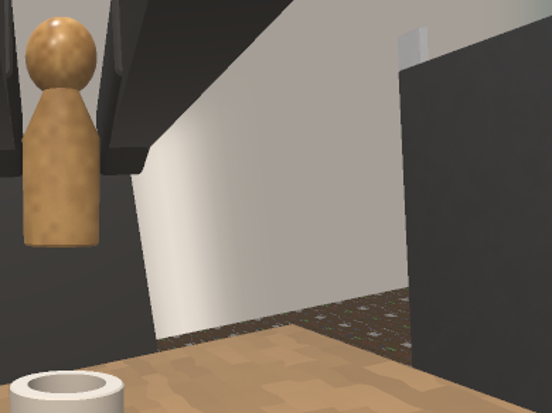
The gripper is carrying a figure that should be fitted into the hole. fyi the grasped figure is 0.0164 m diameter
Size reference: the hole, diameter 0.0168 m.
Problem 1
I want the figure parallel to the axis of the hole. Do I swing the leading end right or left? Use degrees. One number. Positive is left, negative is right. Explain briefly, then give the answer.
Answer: Leading end at (61, 245)
30 mm back along its center line: (61, 97)
If it were straight, that would be at (57, 98)
The difference has a component of 3.3 px right
At about 4.83 px/mm, that's 3.3 / 4.83 = 0.7 mm
Its rear end leans asin(0.7 / 30) = 1° that way, so its leading end points left
Answer: -1

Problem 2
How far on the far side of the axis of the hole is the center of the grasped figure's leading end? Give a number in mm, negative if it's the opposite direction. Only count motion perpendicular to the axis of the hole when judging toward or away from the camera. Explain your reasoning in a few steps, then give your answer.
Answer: Leading end at (61, 245), hole at (66, 383)
Gap along the axis ≈ 28.5 mm
Pushed straight in, it lands at (64, 372)
Its miss has a component of 10.9 px to the far side
Scale that way ≈ 1.08 px/mm
Offset = 10.9 / 1.08 = 10.1 mm
Answer: 10.1

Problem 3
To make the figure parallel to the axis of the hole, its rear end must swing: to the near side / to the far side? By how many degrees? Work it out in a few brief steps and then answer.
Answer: If it were straight, the figure would be seen about 89° from end-on
It's seen about 87° from end-on
Its rear end leans 89 - 87 = 2° to the near side, so its leading end points to the far side
Answer: far side, 2 deg

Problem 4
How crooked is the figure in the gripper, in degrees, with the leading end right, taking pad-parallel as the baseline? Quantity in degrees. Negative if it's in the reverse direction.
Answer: -1

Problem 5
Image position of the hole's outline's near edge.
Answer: (67, 393)

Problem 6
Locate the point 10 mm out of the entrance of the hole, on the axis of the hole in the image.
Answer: (65, 336)
